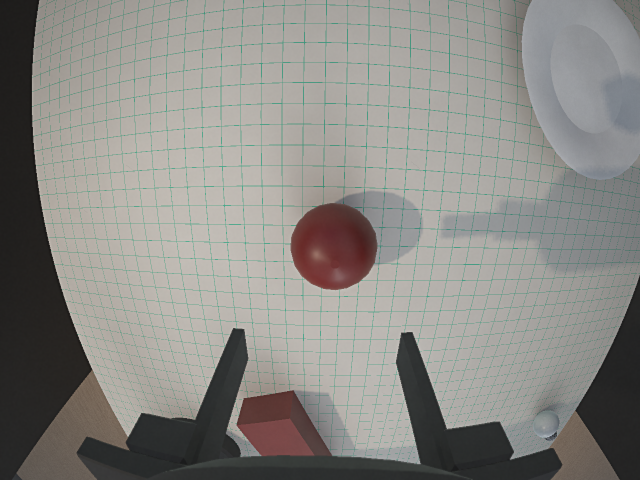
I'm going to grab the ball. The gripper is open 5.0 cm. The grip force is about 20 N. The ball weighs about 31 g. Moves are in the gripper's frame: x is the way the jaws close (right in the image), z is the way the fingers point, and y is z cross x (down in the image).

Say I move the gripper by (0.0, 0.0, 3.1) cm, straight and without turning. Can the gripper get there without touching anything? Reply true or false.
true

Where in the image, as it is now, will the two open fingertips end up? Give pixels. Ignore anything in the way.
(262, 297) and (384, 300)

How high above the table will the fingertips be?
6.9 cm
